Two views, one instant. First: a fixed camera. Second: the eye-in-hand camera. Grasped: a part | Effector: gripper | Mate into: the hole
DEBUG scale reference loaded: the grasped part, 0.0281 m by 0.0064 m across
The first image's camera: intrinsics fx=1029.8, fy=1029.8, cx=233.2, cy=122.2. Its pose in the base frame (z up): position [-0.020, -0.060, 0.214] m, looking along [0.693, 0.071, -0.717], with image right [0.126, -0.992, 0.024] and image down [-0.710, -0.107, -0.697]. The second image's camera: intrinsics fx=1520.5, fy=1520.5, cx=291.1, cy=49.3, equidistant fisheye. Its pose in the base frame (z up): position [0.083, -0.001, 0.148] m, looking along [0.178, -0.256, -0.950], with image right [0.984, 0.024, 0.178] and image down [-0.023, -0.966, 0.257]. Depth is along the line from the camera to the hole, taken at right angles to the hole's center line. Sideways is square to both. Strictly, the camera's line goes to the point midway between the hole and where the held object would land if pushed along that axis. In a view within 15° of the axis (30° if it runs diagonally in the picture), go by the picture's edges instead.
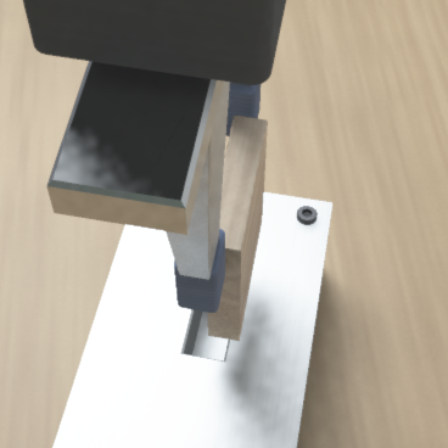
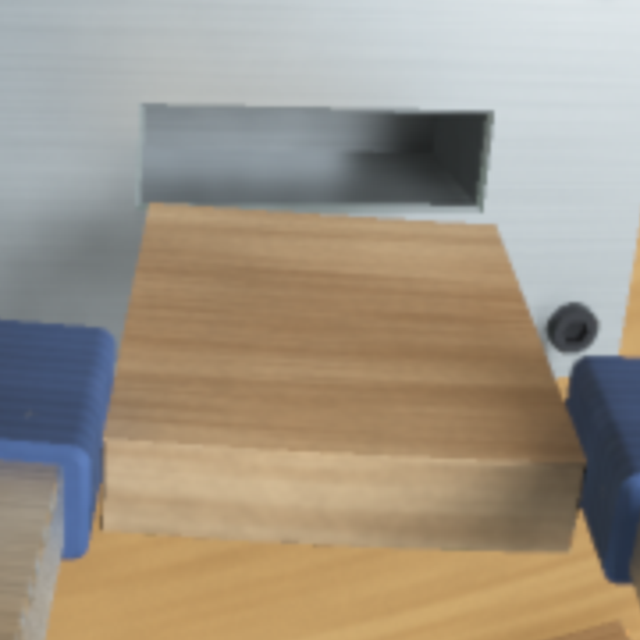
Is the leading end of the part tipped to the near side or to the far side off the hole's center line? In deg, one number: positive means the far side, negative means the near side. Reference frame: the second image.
4
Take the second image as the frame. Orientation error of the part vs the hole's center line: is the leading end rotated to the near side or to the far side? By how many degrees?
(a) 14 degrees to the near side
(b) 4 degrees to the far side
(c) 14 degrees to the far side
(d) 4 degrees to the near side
b
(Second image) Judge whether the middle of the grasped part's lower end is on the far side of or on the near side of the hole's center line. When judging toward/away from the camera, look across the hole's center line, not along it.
far side
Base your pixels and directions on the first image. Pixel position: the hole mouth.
(217,296)
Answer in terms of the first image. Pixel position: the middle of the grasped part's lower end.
(236,277)
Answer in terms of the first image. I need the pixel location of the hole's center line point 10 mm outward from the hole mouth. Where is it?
(217,269)
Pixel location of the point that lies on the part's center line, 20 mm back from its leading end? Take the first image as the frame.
(236,230)
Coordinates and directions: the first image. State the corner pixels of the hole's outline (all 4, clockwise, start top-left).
(211,239), (248,244), (223,359), (183,352)
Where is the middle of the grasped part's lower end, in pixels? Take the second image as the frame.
(320,250)
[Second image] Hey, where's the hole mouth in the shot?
(317,160)
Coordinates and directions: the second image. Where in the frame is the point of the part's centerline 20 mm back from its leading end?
(330,360)
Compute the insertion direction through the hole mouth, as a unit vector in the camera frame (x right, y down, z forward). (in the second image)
[-0.18, -0.26, 0.95]
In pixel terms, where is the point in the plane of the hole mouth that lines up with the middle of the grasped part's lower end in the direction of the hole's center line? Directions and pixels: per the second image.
(297,206)
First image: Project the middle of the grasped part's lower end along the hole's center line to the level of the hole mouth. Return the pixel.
(235,304)
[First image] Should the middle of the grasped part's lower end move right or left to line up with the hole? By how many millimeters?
4.0 mm left
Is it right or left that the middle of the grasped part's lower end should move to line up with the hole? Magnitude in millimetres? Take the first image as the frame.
4.0 mm left
